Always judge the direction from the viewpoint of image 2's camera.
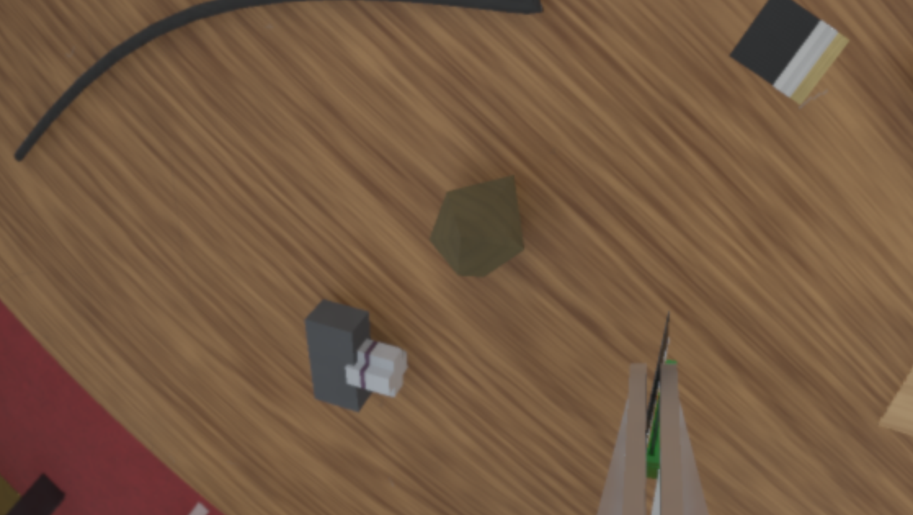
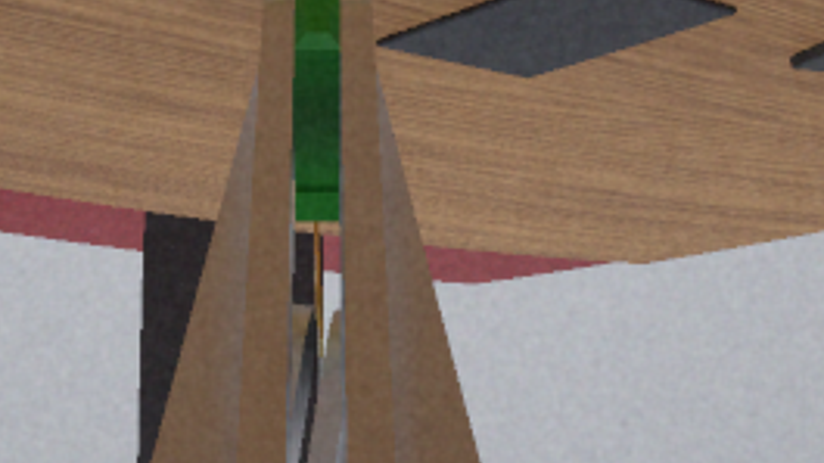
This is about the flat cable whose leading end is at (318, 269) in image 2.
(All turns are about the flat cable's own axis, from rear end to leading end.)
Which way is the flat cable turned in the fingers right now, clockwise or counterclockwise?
counterclockwise
